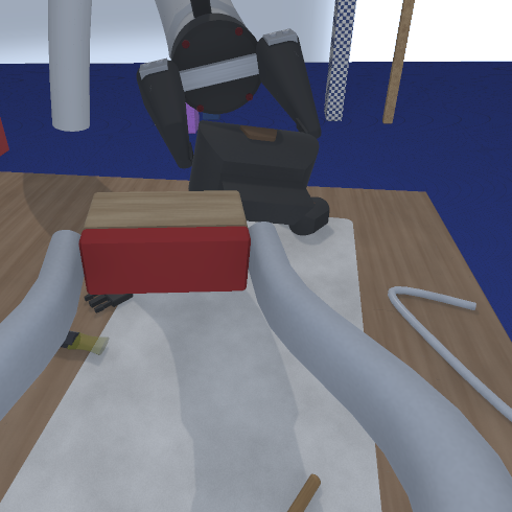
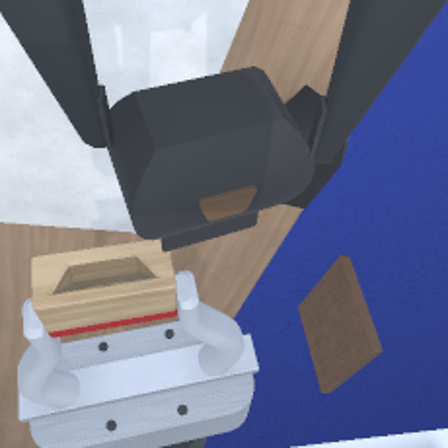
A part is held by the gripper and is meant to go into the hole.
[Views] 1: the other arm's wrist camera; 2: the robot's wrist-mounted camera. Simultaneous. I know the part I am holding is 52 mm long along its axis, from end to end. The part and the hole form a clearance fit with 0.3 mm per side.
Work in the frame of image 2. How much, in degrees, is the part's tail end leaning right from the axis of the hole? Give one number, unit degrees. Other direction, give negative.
-1
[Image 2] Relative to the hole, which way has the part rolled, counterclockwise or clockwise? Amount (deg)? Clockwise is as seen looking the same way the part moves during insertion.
counterclockwise, 8 degrees
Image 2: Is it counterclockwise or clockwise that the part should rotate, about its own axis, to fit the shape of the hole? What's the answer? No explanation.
clockwise
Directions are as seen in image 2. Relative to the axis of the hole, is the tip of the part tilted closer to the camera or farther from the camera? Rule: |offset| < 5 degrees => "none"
none
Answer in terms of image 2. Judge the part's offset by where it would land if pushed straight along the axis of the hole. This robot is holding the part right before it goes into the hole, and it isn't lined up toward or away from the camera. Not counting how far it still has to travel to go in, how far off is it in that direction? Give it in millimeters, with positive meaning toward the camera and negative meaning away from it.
-7 mm
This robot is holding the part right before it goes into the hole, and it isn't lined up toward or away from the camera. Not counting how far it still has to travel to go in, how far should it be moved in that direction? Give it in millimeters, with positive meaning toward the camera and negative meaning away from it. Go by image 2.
+7 mm
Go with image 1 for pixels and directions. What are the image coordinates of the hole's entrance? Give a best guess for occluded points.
(167, 216)
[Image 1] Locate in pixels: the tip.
(268, 213)
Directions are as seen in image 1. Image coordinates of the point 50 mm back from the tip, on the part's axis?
(245, 149)
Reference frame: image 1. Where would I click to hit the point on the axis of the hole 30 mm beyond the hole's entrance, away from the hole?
(169, 171)
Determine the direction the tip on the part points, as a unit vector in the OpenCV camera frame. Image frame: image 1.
[0.07, 0.53, -0.85]
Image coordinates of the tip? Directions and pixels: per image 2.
(205, 229)
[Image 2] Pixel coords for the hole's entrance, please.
(103, 271)
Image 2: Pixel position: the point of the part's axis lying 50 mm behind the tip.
(208, 111)
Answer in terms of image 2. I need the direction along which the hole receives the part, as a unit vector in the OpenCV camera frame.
[-0.08, 0.51, 0.86]
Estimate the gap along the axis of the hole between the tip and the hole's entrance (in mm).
8 mm
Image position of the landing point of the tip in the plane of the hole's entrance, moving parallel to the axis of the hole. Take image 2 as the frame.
(205, 243)
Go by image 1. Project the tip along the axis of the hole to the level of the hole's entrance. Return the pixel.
(273, 227)
